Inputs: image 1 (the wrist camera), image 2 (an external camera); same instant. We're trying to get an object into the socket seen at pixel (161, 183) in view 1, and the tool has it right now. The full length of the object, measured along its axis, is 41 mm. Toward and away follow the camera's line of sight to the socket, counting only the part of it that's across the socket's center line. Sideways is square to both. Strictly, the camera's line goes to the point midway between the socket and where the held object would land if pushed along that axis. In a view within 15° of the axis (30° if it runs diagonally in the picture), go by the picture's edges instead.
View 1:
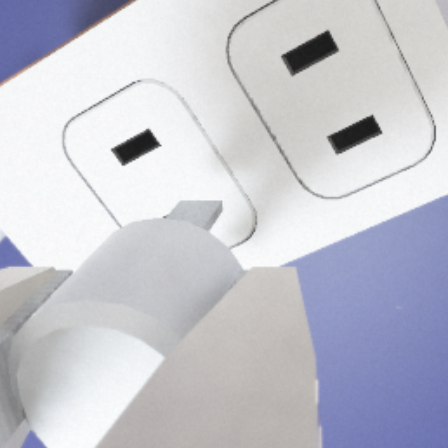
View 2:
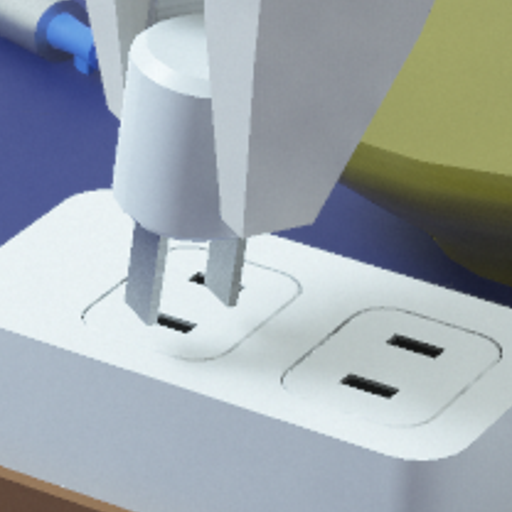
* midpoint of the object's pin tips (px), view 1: [208, 243]
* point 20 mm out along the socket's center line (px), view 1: [99, 241]
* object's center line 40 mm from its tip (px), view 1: [107, 403]
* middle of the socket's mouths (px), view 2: [192, 302]
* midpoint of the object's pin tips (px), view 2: [180, 305]
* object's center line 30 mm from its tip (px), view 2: [207, 115]
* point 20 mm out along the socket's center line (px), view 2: [194, 174]
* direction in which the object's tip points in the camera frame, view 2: [-0.14, 0.81, 0.57]
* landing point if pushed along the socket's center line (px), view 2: [179, 342]
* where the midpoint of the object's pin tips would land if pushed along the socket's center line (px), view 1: [220, 227]
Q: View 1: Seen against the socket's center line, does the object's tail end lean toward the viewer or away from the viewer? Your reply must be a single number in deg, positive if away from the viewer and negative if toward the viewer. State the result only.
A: -7
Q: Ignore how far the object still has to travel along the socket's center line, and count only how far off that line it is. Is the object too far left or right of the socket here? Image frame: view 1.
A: right
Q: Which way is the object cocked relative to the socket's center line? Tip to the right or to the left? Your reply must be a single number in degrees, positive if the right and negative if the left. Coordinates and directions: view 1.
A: -2
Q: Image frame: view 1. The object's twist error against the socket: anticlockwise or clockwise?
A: The twist error is clockwise.
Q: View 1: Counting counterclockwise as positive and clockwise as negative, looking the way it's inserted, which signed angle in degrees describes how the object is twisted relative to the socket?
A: -27°
